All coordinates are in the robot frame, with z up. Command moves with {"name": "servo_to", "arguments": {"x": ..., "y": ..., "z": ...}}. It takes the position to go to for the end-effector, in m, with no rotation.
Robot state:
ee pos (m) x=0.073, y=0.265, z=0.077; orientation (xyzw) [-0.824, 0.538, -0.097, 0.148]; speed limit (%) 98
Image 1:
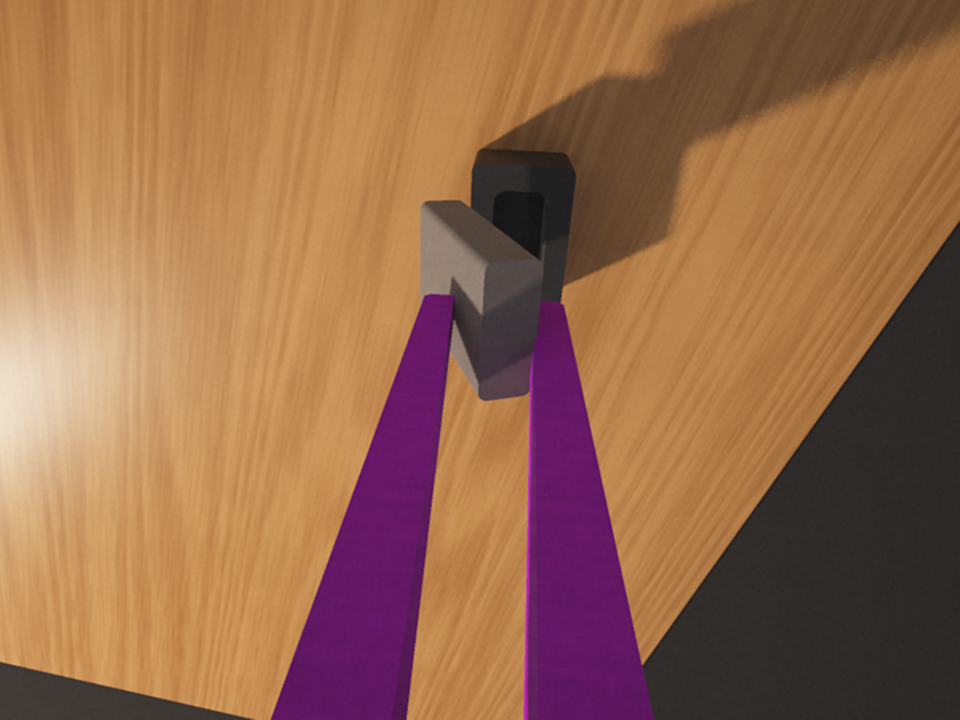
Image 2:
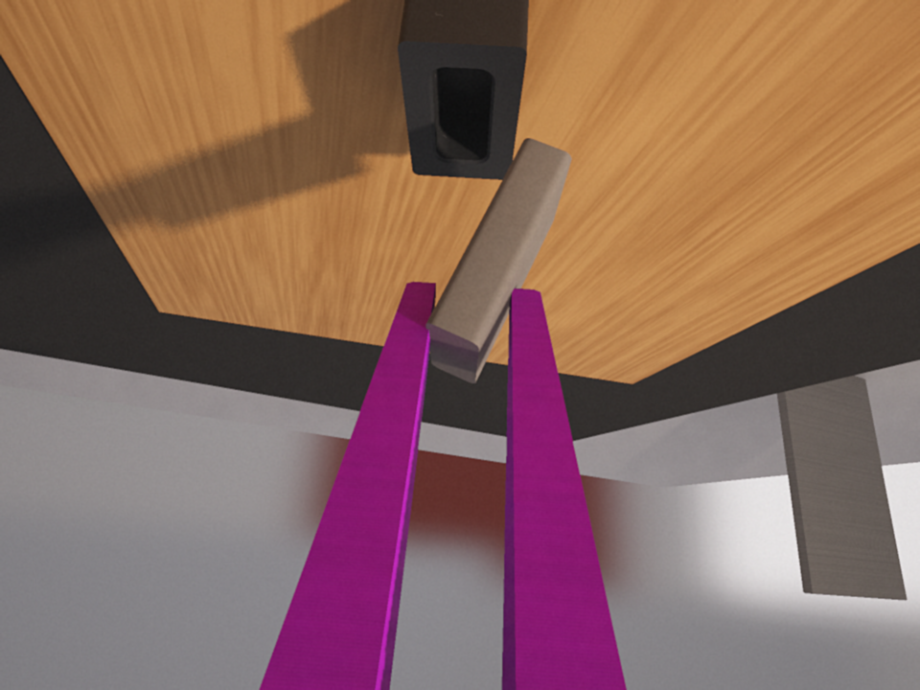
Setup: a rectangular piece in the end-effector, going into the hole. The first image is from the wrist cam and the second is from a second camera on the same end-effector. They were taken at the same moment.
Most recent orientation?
[-0.824, 0.538, -0.097, 0.148]
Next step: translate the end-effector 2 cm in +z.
{"name": "servo_to", "arguments": {"x": 0.073, "y": 0.265, "z": 0.097}}
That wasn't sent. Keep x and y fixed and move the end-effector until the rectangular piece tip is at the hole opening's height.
{"name": "servo_to", "arguments": {"x": 0.073, "y": 0.265, "z": 0.059}}
